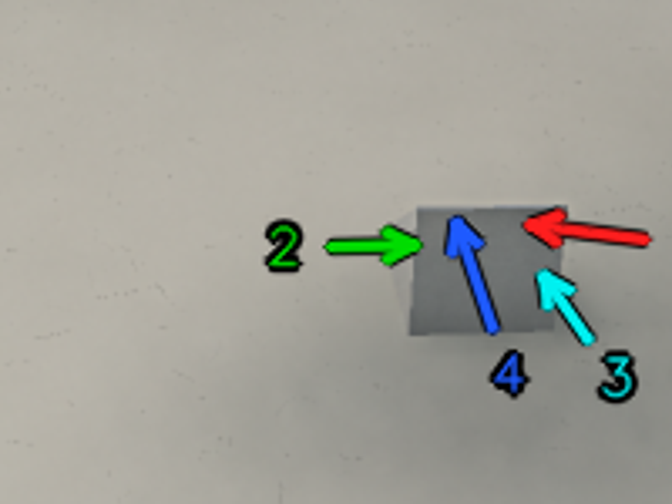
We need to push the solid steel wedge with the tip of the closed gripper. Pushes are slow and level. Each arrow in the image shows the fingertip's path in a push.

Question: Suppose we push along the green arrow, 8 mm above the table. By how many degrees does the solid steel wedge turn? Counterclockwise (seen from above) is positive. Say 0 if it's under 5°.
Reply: -16
